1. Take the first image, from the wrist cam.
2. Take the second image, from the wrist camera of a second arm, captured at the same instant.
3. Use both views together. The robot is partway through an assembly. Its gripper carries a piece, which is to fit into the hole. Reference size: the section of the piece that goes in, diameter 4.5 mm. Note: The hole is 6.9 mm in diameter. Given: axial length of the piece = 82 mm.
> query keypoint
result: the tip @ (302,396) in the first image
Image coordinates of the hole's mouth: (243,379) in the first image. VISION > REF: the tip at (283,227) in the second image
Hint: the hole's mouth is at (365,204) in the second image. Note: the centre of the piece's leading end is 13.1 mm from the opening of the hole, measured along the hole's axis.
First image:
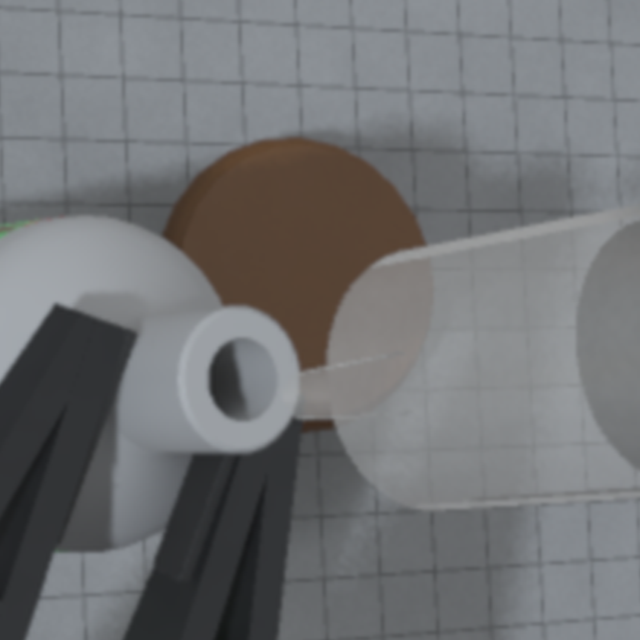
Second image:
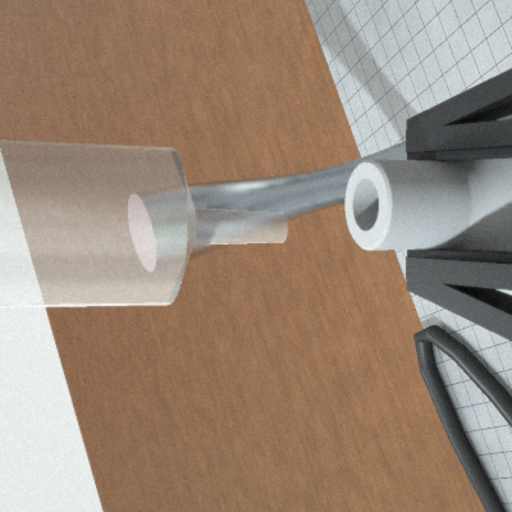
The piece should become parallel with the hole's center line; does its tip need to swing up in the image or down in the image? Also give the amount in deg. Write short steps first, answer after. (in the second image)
Tip at (283,227)
30 mm back along its center line: (34,224)
If it were straight, that would be at (37,230)
The difference has a component of 6.0 px up in the image
At about 8.95 px/mm, that's 6.0 / 8.95 = 0.7 mm
Its back end leans asin(0.7 / 30) = 1° that way, so its tip points down in the image
Final answer: 1° up

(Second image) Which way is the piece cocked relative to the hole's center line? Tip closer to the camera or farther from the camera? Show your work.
Tip at (283,227)
30 mm back along its center line: (34,224)
If it were straight, that would be at (37,230)
The difference has a component of 4.0 px farther from the camera
At about 1.7 px/mm, that's 4.0 / 1.7 = 2.4 mm
Its back end leans asin(2.4 / 30) = 5° that way, so its tip points closer to the camera
Final answer: closer

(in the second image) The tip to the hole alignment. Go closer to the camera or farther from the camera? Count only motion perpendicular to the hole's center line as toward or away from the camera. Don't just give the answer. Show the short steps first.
The second image: tip at (283,227), hole at (365,204)
The first image: tip at (302,396), hole at (243,379)
Let g be the gap along the axis, d the offset away from the second image's camera, and s the offset downward in the second image
s ≈ 2.9 mm
In the second image it looks 10.2 mm out along the axis: 0.87 g + 0.5 d - 0.01 s = 10.2
In the first image it looks 1.4 mm across the axis (down is positive): -0.95 d - 0.3 s = 1.4
Solving: g = 13.1 mm, d = -2.4 mm
Final answer: farther

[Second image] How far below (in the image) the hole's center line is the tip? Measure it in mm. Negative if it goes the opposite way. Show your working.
Tip at (283,227), hole at (365,204)
Gap along the axis ≈ 13.1 mm
Pushed straight in, it lands at (374,226)
Its miss has a component of 21.9 px down in the image
Scale that way ≈ 7.65 px/mm
Offset = 21.9 / 7.65 = 2.9 mm
Final answer: 2.9
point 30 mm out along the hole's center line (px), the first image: (479,372)
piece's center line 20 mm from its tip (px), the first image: (479,373)
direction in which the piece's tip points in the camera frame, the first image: [-0.66, 0.09, 0.75]
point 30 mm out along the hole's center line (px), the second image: (145,204)
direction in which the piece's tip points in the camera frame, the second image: [0.94, 0.02, 0.35]
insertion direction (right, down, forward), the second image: [0.91, 0.00, 0.42]
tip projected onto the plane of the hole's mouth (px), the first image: (208,397)

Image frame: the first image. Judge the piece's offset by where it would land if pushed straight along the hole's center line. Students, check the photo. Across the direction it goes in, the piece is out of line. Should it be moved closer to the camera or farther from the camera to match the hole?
Farther

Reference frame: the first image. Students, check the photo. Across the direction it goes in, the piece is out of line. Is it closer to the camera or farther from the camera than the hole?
Closer
